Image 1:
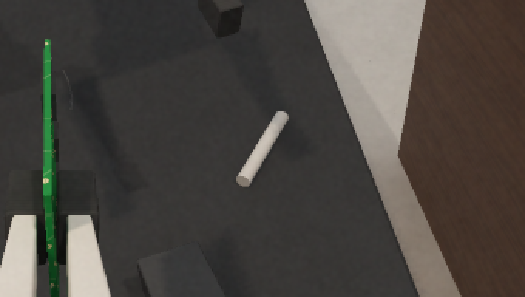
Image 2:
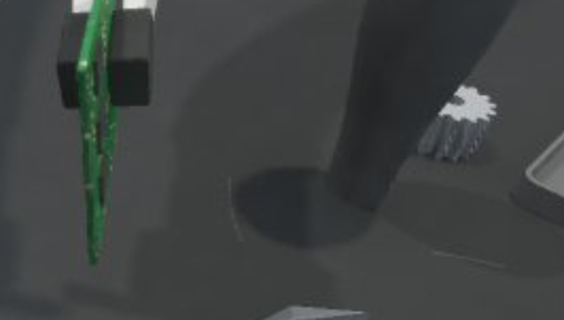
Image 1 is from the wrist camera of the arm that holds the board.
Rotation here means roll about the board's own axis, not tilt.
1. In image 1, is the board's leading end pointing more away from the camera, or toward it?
away
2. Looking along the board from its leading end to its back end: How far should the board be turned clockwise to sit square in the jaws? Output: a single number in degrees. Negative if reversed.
-2
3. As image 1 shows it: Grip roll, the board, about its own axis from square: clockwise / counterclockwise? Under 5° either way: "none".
none
